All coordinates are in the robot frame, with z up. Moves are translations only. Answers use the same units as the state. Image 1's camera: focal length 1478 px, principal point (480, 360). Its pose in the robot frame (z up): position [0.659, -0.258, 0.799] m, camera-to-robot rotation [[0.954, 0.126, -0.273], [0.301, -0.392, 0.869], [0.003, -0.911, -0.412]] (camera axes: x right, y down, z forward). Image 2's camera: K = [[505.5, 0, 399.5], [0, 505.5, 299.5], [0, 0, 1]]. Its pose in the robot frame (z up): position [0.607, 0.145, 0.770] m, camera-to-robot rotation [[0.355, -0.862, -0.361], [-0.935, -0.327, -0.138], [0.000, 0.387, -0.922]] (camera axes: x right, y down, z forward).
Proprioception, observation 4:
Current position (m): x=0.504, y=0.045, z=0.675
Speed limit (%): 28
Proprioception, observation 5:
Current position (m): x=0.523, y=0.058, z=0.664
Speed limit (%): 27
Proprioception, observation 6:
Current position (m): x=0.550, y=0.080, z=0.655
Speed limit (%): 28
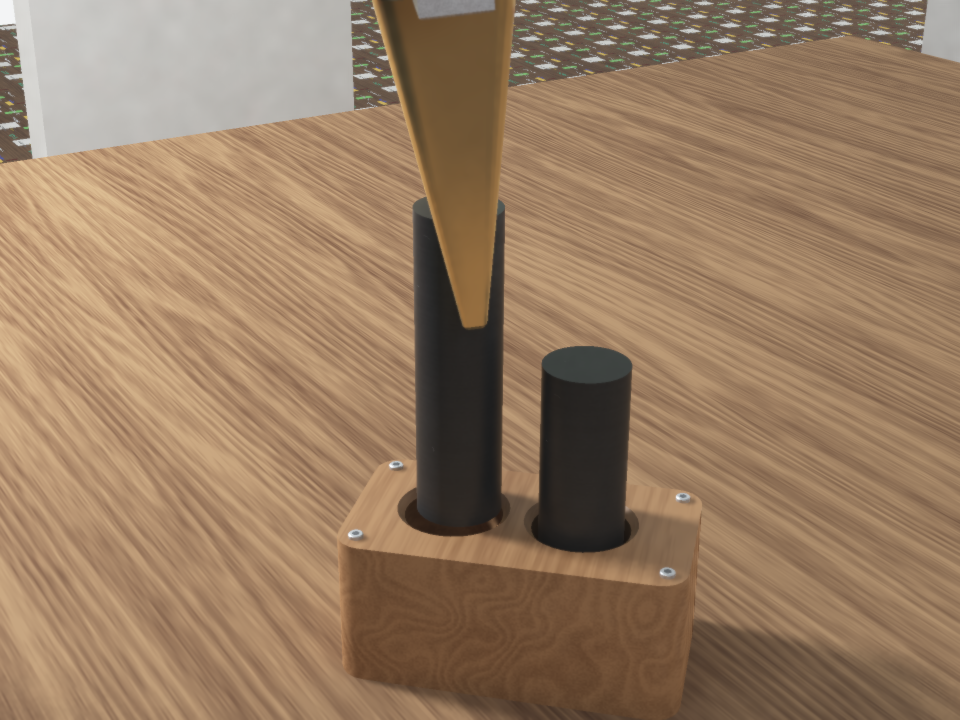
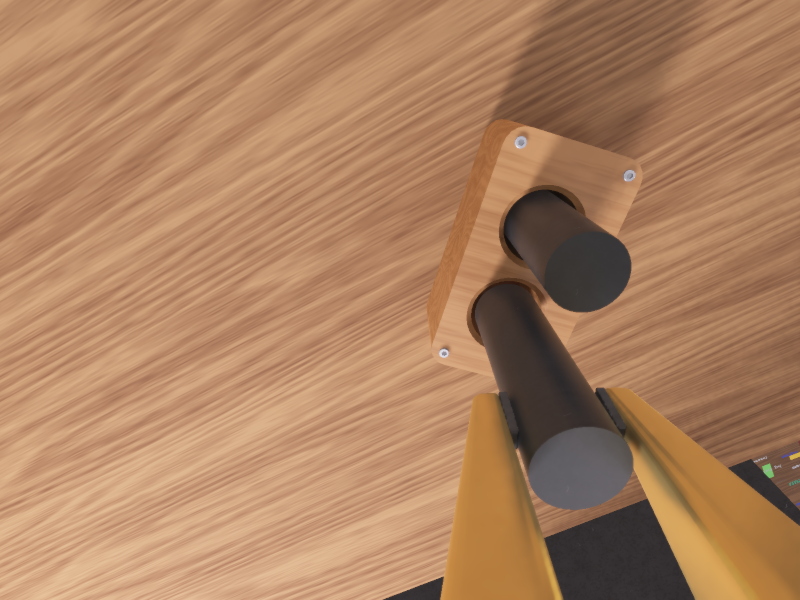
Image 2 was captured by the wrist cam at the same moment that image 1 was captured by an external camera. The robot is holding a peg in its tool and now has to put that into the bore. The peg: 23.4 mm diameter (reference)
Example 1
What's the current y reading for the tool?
0.080

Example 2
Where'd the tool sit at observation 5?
x=0.523, y=0.058, z=0.664
